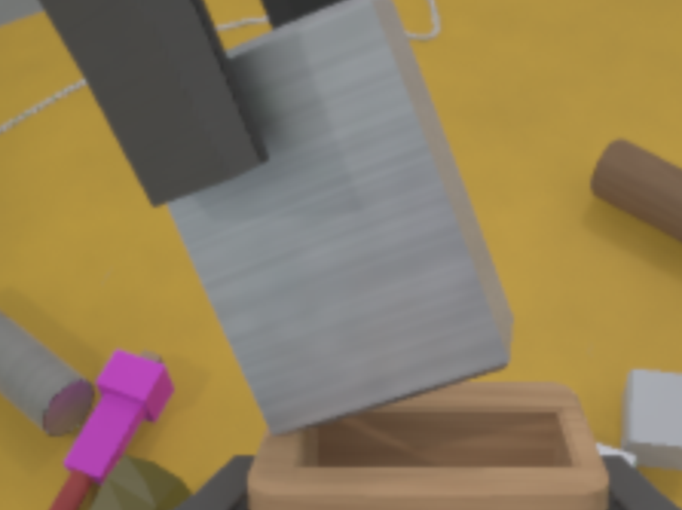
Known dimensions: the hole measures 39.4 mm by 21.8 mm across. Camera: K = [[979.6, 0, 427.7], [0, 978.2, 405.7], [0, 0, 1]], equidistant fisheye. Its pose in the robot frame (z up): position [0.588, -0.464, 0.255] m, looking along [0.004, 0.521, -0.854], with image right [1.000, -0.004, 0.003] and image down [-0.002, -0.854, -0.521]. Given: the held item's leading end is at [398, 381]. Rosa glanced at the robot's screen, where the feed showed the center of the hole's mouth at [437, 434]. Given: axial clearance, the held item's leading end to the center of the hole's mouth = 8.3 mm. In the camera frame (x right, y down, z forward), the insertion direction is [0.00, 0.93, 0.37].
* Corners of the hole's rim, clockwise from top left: [315, 408], [557, 408], [575, 464], [299, 465]
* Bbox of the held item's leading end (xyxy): [284, 329, 508, 437]
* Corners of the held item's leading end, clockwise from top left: [308, 392], [508, 329], [504, 369], [284, 437]
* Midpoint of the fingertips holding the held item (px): [293, 142]
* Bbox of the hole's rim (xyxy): [299, 408, 575, 465]
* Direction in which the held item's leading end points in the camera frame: [0.35, 0.87, 0.35]
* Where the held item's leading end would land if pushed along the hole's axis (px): [399, 432]
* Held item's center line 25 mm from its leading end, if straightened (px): [397, 217]
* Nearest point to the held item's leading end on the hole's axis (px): [437, 383]
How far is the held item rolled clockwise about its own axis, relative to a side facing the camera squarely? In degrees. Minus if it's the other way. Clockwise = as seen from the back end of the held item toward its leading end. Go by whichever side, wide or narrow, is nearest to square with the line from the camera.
15.8
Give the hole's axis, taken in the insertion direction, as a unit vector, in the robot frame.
[0.00, -0.60, -0.80]
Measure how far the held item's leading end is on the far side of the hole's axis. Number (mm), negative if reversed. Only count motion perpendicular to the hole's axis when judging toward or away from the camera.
1
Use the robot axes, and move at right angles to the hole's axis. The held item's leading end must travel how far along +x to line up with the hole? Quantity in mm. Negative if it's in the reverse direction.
6
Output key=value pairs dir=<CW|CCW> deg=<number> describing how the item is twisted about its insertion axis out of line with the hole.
dir=CW deg=6.6
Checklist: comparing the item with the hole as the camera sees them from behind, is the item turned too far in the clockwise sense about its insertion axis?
Yes
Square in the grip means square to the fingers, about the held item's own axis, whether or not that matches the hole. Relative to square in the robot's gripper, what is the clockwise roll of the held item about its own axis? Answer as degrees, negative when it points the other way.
-26.2
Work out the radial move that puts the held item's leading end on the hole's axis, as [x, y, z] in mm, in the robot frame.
[5.7, -0.6, 0.5]
